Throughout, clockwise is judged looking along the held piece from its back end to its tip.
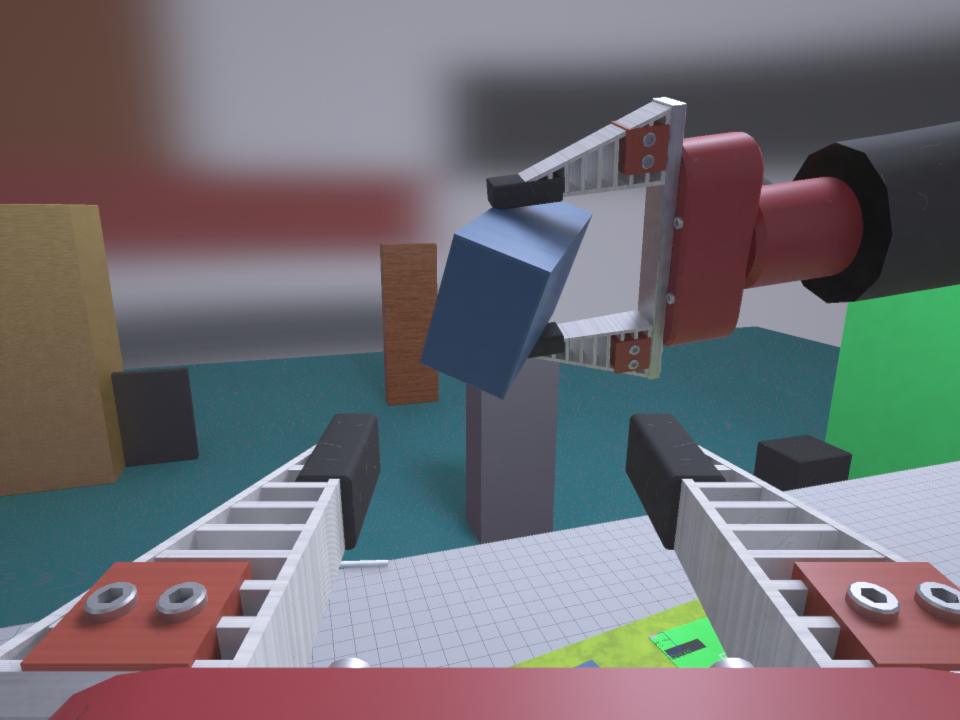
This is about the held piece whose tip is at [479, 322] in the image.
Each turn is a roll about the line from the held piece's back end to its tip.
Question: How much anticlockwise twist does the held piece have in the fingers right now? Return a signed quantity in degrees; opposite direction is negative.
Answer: 19
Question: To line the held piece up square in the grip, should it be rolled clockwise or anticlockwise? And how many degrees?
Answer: Clockwise, 19°
